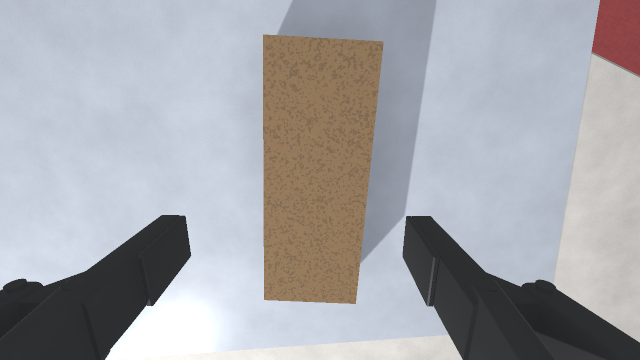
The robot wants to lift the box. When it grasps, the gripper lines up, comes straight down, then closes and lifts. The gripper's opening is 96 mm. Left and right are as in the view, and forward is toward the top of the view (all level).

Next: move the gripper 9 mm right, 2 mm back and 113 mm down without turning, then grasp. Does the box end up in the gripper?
Yes

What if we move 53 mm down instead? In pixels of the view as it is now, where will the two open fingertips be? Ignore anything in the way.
[225, 194] and [380, 195]

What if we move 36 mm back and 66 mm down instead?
[235, 237] and [373, 237]
